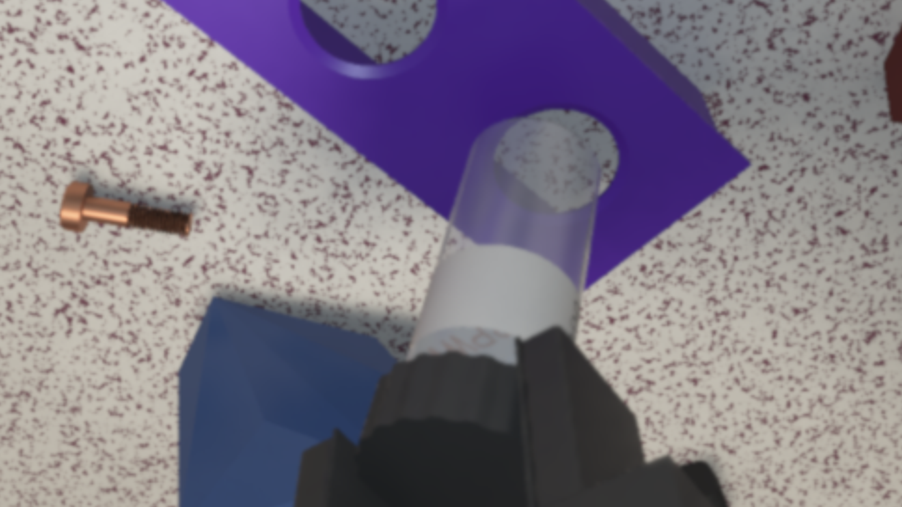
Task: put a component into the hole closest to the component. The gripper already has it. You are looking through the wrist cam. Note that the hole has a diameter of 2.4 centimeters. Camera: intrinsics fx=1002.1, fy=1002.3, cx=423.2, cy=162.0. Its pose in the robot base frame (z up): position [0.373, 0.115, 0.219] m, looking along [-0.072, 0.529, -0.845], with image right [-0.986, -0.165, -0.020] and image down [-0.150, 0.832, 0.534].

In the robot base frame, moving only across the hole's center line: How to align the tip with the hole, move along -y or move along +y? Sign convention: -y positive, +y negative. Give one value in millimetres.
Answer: -7
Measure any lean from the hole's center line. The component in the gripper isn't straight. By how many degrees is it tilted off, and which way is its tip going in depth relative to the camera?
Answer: 7°, tip toward the camera
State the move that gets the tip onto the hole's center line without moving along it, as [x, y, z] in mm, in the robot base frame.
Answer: [-6.6, 6.6, 0.0]
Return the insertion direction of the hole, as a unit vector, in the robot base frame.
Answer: [0.00, 0.00, -1.00]
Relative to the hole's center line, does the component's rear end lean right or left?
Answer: left
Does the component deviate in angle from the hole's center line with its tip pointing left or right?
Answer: right
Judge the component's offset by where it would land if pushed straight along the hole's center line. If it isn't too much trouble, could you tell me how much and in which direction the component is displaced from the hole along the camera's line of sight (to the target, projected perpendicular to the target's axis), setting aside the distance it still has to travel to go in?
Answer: 8 mm toward the camera
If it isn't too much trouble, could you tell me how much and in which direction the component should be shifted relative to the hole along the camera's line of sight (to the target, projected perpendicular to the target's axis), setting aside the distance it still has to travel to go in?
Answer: 8 mm away from the camera
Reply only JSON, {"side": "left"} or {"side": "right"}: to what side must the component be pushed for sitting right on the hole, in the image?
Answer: {"side": "right"}
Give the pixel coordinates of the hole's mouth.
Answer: (556, 166)
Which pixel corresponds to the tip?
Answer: (534, 166)
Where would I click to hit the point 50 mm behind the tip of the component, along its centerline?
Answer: (482, 395)
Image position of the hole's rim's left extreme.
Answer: (494, 176)
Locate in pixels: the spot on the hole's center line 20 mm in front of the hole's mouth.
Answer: (566, 228)
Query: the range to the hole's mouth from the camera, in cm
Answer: 19.3 cm
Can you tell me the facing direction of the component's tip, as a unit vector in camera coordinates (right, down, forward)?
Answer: [0.23, -0.64, 0.73]
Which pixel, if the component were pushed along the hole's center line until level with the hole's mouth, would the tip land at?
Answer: (530, 132)
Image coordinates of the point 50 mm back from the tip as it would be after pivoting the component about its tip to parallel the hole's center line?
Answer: (562, 364)
